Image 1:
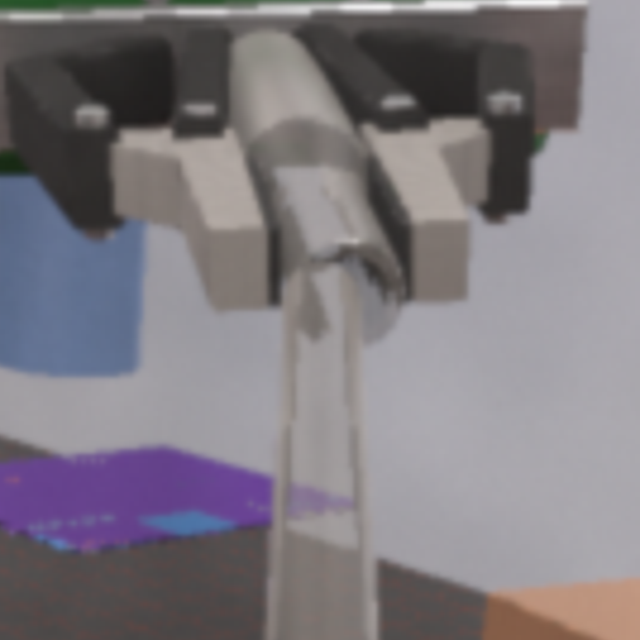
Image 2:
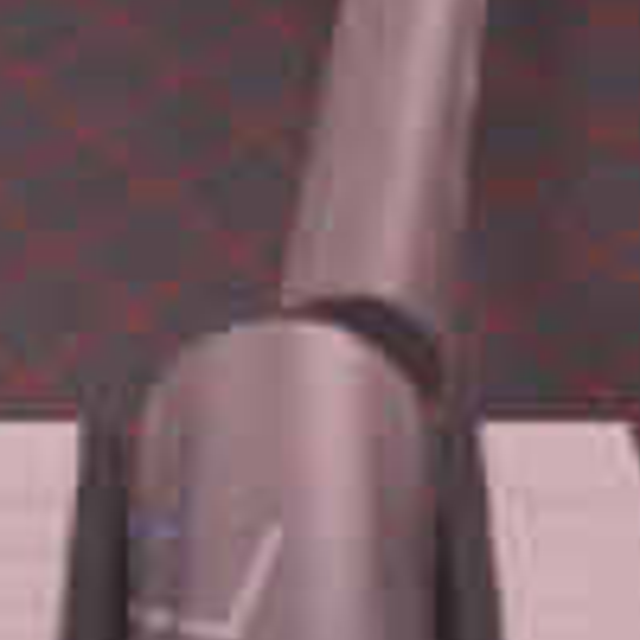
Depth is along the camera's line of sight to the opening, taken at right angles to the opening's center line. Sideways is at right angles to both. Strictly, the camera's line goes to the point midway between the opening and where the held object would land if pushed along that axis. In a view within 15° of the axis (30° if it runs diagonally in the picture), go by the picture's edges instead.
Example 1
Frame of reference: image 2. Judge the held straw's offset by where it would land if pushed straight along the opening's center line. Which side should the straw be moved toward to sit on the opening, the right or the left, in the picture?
left
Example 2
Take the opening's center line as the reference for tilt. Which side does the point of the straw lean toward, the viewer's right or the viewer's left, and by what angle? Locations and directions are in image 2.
The viewer's left, 7°
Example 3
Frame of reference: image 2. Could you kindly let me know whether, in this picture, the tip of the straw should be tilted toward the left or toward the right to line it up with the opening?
The tip should be tilted toward the right.
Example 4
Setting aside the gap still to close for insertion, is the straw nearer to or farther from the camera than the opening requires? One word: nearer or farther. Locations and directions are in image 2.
nearer
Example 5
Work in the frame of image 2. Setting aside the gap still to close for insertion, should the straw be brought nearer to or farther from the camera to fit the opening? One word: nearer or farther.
farther
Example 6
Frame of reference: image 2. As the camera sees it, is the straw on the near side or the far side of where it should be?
the near side
